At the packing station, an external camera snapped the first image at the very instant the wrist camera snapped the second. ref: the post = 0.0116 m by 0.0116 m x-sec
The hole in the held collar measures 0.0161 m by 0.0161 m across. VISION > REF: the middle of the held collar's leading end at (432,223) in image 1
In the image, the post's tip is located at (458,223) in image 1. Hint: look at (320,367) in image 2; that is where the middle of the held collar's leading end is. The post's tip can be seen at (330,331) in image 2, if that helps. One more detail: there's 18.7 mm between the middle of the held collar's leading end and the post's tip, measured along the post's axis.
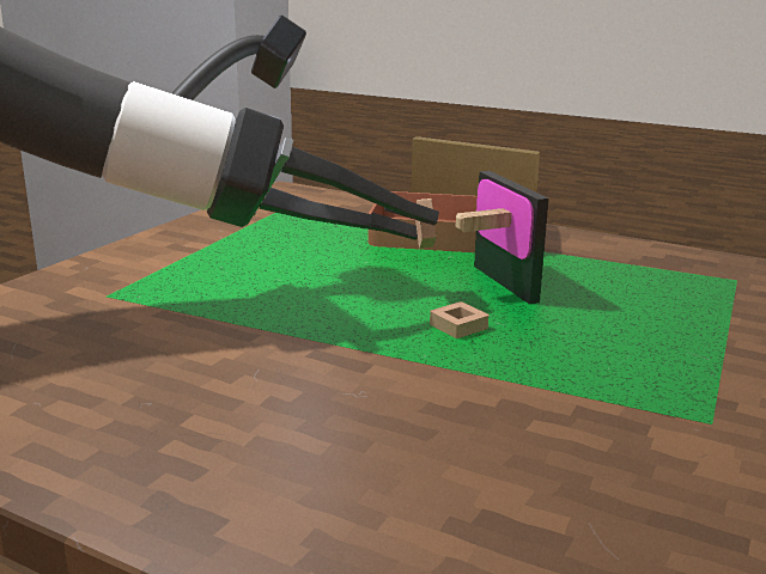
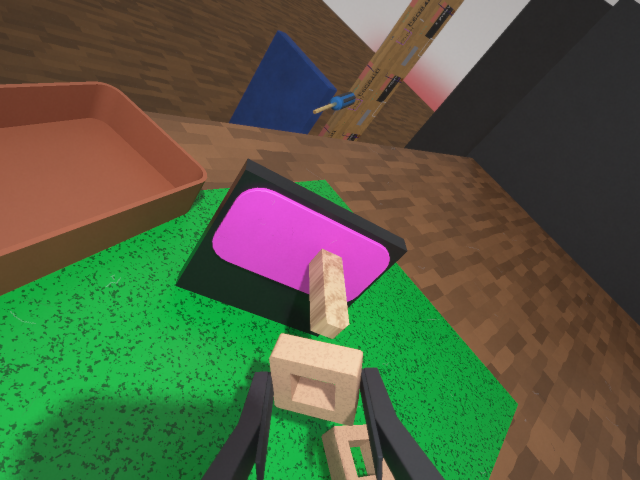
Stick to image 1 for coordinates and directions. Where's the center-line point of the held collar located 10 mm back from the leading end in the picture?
(419,224)

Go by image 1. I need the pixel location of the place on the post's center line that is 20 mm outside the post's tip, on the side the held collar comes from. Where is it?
(433,225)

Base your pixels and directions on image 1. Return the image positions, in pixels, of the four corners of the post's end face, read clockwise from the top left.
(455,216), (460,219), (460,229), (455,226)

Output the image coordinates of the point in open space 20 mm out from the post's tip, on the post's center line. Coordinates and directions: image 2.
(332,375)

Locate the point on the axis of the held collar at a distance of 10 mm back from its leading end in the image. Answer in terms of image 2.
(313,391)

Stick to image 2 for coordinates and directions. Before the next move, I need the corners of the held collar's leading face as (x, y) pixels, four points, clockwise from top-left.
(279,332), (363,350), (358,401), (284,383)

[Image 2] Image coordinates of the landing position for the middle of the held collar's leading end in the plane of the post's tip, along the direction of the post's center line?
(318,326)

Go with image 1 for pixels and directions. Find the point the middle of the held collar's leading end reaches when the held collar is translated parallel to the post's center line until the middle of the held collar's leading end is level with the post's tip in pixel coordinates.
(454,220)

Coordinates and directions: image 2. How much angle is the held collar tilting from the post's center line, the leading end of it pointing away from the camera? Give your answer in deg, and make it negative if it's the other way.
6

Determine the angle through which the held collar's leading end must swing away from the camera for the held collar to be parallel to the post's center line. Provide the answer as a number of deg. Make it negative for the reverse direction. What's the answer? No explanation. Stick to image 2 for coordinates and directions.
-6

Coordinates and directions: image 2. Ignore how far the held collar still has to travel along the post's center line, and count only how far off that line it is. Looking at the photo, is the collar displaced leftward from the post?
Yes

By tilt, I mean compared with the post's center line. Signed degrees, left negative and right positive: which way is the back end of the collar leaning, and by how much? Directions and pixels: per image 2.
-17°

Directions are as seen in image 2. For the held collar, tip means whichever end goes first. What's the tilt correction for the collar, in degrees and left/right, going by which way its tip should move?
17° left

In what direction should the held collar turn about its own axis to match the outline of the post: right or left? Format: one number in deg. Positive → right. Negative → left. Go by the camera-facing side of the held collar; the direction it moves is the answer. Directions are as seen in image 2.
34

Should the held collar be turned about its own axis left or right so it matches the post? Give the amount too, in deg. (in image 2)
34° right

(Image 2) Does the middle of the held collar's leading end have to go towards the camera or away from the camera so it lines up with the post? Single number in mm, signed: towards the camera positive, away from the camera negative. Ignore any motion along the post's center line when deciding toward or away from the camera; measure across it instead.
-3.6
